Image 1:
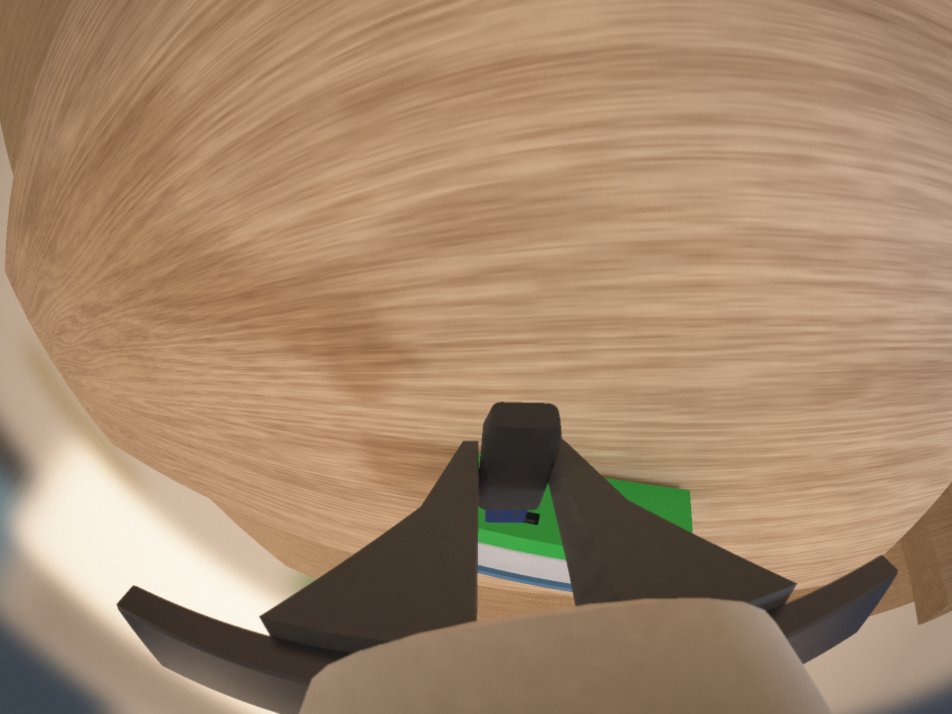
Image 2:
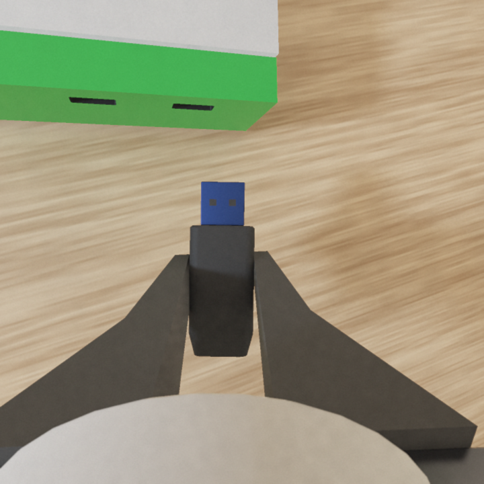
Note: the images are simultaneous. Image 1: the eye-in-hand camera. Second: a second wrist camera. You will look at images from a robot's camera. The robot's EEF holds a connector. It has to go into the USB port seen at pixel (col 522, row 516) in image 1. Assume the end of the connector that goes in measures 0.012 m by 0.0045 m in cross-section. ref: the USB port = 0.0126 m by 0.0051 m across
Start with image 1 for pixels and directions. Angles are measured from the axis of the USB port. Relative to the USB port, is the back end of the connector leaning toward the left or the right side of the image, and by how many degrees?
Toward the right side, 2 degrees
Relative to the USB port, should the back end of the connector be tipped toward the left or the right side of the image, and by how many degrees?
Toward the left side, 2 degrees
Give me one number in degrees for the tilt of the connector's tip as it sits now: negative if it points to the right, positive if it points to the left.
+2°
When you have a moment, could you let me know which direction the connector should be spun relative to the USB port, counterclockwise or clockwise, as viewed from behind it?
Clockwise
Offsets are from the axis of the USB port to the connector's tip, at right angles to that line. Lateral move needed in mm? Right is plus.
6.3 mm
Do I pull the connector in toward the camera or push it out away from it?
Push it out away from the camera, 14.2 mm.
